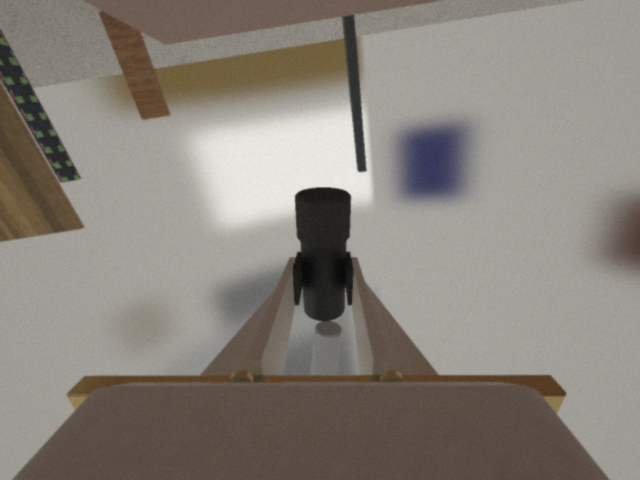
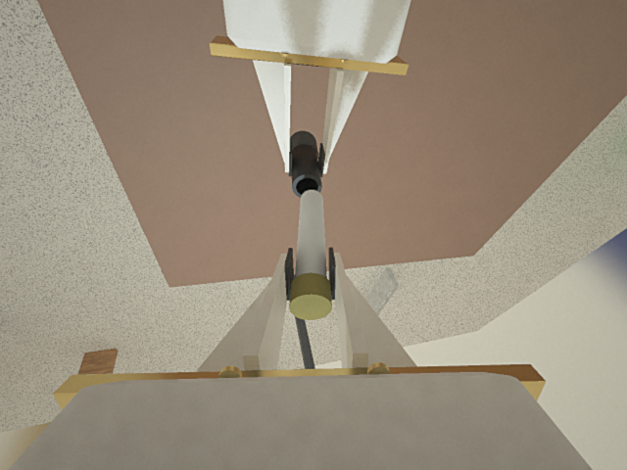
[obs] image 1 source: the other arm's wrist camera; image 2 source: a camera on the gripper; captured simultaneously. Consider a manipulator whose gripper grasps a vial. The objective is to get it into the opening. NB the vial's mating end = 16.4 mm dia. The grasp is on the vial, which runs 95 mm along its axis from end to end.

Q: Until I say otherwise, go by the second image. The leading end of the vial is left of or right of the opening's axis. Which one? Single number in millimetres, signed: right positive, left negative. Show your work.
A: Tip at x=311, y=199, opening at x=307, y=187
Gap along the axis ≈ 14.6 mm
Pushed straight in, it lands at x=310, y=186
Its miss has a component of 3.3 px right
Scale that way ≈ 1.3 px/mm
Offset = 3.3 / 1.3 = 2.5 mm
Answer: 2.5

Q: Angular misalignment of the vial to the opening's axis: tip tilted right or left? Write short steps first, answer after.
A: Tip at x=311, y=199
50 mm back along its center line: x=311, y=243
If it were straight, that would be at x=318, y=252
The difference has a component of 5.7 px left
At about 1.67 px/mm, that's 5.7 / 1.67 = 3.4 mm
Its rear end leans asin(3.4 / 50) = 4° that way, so its tip points right
Answer: Right

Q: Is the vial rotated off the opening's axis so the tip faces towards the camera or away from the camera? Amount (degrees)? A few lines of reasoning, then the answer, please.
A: If it were straight, the vial would be seen about 40° from end-on
It's seen about 31° from end-on
Its rear end leans 40 - 31 = 9° towards the camera, so its tip points away from the camera
Answer: Away, 9°
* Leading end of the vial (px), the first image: x=328, y=327
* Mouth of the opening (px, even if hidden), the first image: x=324, y=307
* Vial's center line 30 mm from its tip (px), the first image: x=324, y=369
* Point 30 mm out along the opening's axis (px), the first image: x=324, y=346
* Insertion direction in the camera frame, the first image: [0.00, -0.90, -0.44]
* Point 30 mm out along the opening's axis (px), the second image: x=309, y=213
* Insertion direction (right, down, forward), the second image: [-0.10, -0.76, 0.65]
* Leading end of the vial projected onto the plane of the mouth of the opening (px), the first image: x=328, y=307
